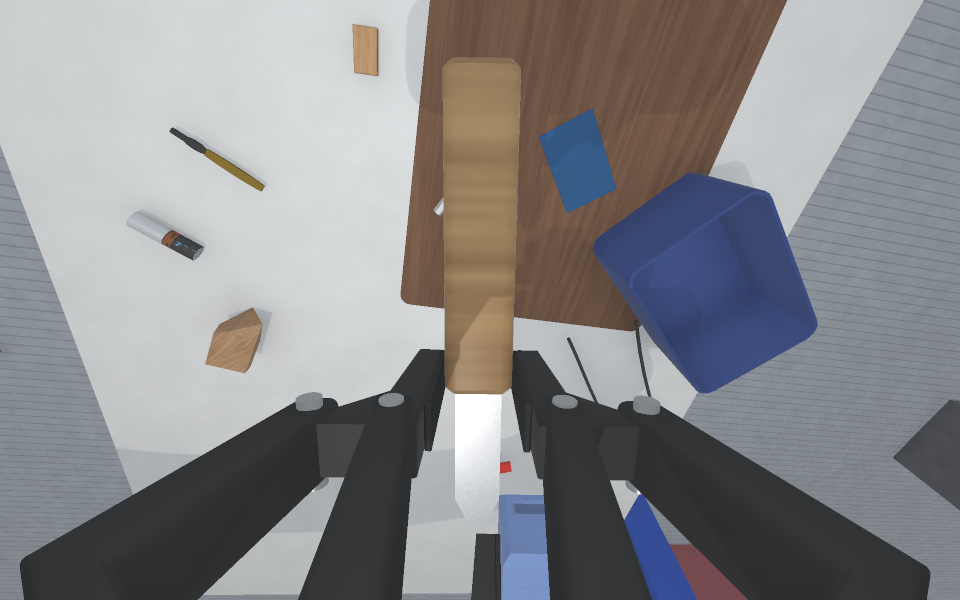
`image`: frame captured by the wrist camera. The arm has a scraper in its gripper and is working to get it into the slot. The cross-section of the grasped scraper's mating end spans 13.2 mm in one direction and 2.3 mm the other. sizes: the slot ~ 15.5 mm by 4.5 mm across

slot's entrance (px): x=538, y=507
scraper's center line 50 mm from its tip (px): x=478, y=365
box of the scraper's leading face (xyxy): [466, 518, 486, 521]
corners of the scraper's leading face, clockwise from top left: x=467, y=518, x=486, y=518, x=486, y=521, x=466, y=521
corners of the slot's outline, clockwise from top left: x=514, y=501, x=560, y=502, x=563, y=512, x=515, y=511
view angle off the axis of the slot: 50.2°
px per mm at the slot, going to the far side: 2.2
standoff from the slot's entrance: 2 mm
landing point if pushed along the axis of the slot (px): x=476, y=526
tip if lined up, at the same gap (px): x=538, y=500
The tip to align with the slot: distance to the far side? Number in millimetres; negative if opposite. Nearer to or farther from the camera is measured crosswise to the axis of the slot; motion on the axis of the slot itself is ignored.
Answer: 10
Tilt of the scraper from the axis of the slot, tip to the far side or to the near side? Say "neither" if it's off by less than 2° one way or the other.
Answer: neither
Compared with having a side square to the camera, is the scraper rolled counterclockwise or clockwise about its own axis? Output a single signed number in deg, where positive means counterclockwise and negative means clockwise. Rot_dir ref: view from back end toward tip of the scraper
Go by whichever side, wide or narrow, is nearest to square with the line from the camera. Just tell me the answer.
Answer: 0.0
